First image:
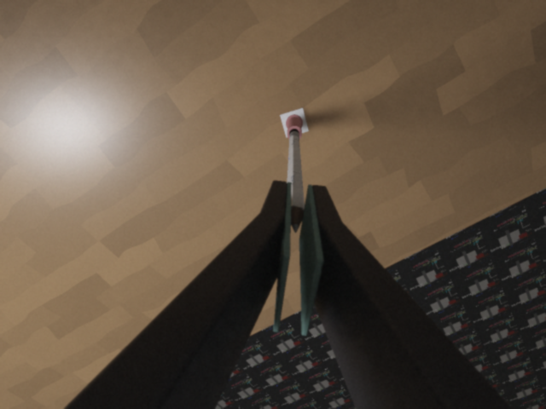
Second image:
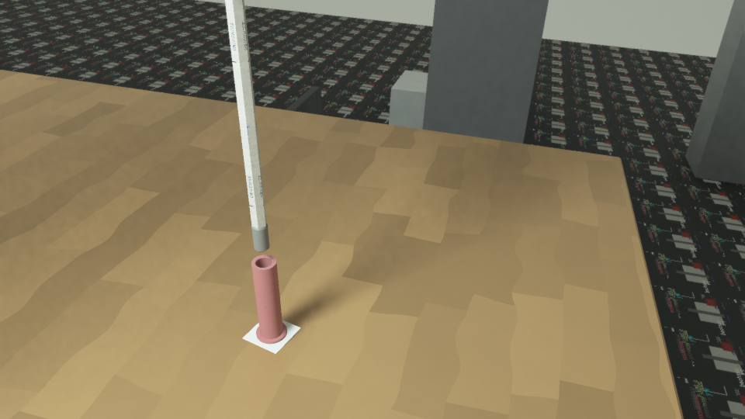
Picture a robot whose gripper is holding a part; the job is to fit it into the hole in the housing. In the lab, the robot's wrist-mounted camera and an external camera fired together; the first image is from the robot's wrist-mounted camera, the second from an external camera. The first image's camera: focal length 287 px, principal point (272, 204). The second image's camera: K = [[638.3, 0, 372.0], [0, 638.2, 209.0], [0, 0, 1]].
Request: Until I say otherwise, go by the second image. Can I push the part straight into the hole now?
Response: Yes. It's lined up and straight, so slide it straight in.
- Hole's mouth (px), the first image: (294, 133)
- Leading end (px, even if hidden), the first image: (294, 135)
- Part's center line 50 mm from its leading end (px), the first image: (294, 153)
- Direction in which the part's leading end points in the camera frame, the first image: [0.06, -0.43, 0.90]
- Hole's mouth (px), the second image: (263, 262)
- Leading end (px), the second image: (262, 248)
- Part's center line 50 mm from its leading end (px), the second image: (251, 155)
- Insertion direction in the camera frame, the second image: [-0.01, 0.84, 0.55]
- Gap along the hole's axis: 8.2 mm
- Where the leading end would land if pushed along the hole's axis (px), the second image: (263, 262)
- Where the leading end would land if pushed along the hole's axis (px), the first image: (294, 133)
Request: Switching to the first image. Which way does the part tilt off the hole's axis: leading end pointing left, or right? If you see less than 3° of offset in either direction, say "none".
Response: none
